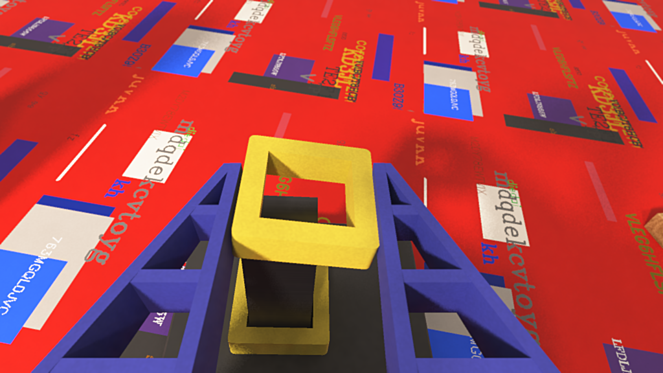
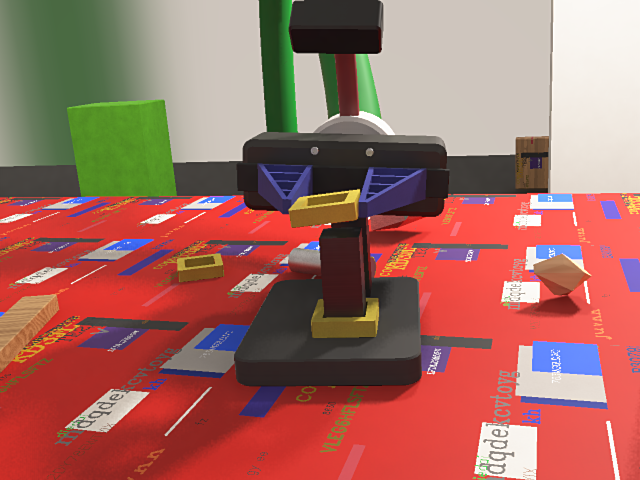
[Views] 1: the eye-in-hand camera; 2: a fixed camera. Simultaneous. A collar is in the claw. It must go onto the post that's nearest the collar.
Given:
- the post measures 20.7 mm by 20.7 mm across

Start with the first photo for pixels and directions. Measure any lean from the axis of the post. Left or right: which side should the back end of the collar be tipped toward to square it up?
Left
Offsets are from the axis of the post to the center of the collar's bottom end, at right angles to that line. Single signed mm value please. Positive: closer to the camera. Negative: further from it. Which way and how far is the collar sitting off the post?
2.0
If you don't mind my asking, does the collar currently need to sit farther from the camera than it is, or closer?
farther
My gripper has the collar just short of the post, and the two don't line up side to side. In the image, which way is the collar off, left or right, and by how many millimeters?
Right, 6.3 mm
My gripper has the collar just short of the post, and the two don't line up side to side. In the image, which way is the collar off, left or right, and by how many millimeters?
Right, 6.3 mm
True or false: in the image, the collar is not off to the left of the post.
True
